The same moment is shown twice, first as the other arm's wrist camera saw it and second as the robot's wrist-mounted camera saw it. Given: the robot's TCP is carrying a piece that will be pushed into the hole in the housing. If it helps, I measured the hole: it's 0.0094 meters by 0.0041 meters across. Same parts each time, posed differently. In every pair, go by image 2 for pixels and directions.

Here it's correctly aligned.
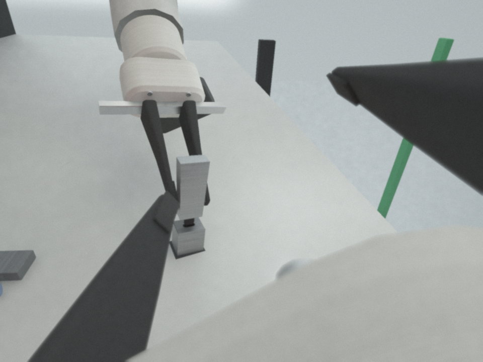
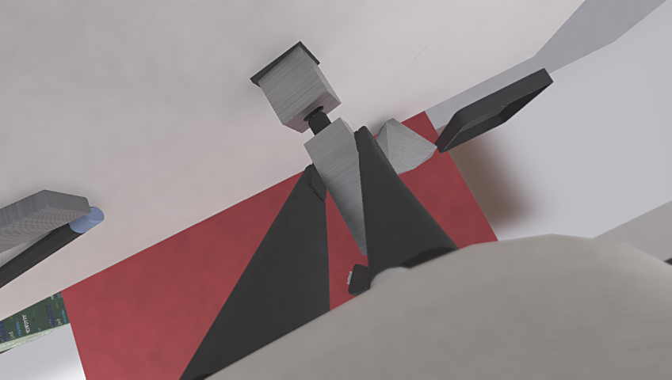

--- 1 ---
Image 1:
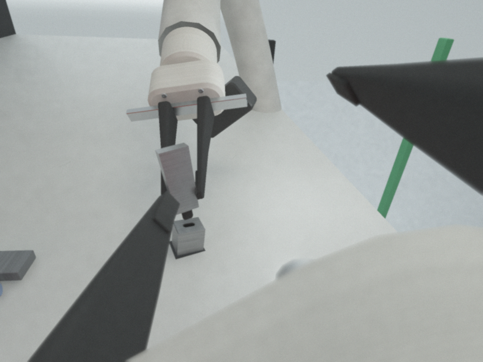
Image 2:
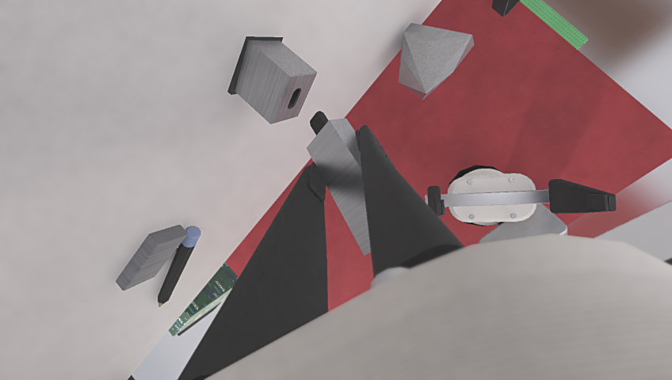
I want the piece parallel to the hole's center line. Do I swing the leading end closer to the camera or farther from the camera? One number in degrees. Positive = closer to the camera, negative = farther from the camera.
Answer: +3.5
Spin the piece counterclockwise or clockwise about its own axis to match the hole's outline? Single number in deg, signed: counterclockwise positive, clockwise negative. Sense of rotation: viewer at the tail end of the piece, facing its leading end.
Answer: -1.3
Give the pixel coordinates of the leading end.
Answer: (315, 116)
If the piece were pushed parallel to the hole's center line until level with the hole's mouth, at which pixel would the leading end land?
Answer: (298, 101)
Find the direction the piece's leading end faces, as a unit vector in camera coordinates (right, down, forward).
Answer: [-0.50, -0.84, 0.20]
